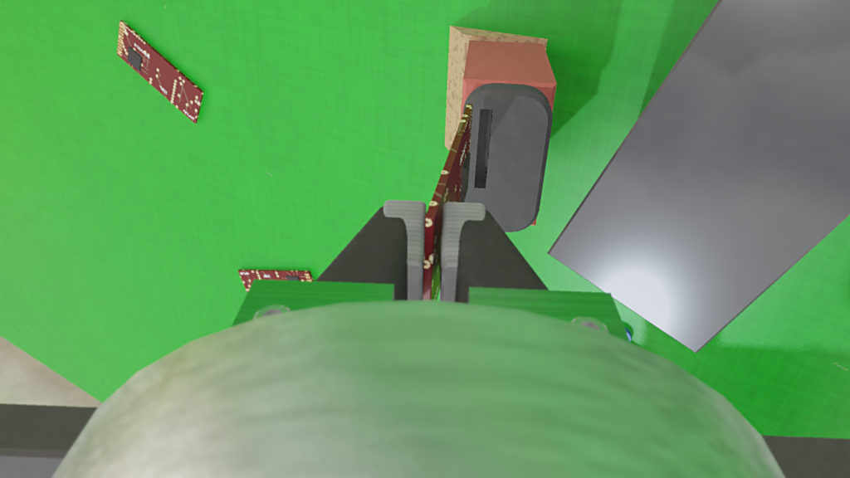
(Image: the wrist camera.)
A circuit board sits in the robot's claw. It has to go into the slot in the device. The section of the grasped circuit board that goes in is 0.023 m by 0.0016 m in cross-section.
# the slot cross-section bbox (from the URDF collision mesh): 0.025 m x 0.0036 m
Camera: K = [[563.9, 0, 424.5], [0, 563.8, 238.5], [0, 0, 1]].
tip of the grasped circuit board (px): (467, 144)
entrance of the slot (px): (483, 150)
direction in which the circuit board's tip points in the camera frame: [0.17, -0.49, 0.85]
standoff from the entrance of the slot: 9.6 mm
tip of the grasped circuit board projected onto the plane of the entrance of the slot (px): (468, 132)
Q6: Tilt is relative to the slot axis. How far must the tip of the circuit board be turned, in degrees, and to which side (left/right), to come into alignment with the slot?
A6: 4 degrees, left
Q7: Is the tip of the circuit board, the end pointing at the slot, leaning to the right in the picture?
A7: Yes
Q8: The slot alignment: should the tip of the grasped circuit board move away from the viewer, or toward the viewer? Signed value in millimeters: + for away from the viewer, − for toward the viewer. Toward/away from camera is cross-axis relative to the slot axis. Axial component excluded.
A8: 5.4
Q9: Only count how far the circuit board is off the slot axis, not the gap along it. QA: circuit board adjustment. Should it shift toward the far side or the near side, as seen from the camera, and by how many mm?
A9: Far side, 5.4 mm
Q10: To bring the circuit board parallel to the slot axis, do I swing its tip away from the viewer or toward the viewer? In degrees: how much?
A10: toward, 1°
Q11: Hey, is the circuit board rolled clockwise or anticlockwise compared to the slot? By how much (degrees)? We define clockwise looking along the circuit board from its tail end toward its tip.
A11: 0°
